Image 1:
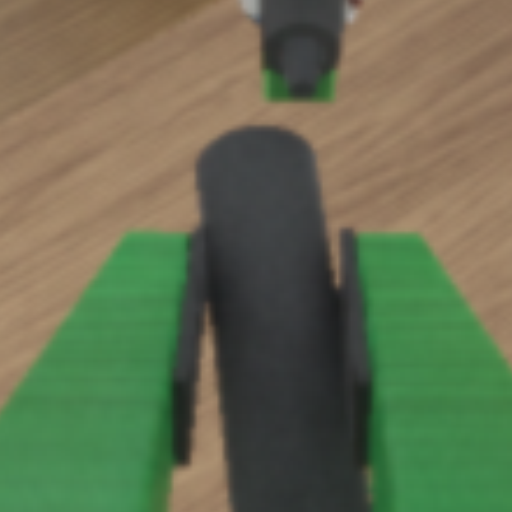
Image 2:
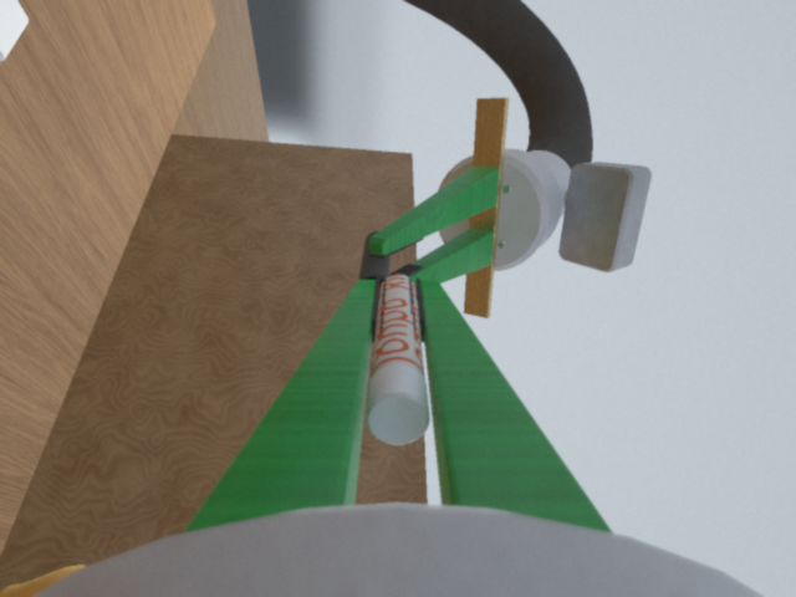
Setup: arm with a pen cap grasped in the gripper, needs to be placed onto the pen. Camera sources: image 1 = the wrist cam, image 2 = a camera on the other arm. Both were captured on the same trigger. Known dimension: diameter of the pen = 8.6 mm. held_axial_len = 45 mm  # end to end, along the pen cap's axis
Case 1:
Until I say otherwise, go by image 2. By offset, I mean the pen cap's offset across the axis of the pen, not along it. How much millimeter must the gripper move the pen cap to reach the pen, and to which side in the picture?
9.0 mm to the right
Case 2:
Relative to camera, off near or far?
Far
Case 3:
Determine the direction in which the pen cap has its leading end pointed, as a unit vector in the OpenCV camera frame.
[0.00, 0.48, -0.87]
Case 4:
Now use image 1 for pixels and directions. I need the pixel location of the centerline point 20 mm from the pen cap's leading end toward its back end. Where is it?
(276, 328)
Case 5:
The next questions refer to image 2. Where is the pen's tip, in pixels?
(397, 278)
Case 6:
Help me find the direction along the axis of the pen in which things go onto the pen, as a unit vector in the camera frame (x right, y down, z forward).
[0.00, 0.38, -0.92]
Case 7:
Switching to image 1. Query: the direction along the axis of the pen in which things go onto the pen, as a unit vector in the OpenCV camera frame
[0.00, -0.81, 0.59]
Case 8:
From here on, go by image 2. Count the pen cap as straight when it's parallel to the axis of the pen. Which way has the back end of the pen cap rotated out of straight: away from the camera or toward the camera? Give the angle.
Toward the camera, 6°
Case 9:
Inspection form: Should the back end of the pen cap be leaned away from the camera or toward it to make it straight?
The back end should be leaned 6° away from the camera.
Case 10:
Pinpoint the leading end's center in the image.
(373, 288)
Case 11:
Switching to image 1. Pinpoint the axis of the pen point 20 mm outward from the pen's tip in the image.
(303, 257)
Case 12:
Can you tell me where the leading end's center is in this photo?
(255, 164)
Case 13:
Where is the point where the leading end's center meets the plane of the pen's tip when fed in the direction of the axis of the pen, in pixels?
(255, 157)
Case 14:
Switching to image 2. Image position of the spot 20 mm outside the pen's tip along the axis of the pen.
(397, 261)
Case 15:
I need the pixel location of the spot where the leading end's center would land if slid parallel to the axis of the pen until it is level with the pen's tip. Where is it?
(373, 289)
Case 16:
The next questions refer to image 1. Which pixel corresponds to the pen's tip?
(302, 91)
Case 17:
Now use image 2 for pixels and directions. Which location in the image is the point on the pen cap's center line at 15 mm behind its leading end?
(374, 271)
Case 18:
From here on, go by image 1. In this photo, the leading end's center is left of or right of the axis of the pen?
left
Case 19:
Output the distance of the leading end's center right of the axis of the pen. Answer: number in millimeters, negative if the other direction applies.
-4.5
